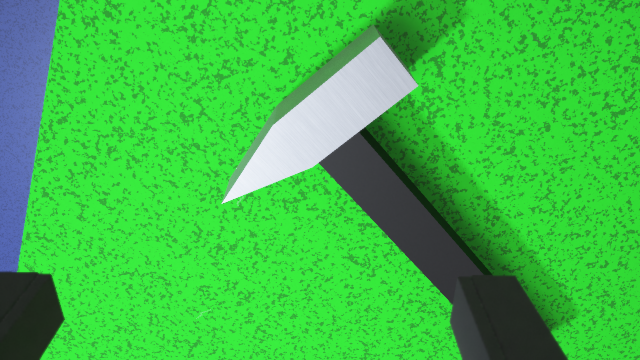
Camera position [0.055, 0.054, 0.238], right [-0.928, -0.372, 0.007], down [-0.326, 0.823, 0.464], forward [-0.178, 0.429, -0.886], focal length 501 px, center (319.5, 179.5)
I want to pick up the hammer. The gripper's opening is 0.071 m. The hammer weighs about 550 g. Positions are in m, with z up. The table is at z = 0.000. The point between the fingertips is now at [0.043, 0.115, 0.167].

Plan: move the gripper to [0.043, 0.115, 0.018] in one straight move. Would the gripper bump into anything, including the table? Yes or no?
Yes

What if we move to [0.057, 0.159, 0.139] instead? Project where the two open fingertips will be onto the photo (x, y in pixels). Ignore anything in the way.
[28, 333] and [299, 334]

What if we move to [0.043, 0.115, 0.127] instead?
[131, 189] and [414, 192]
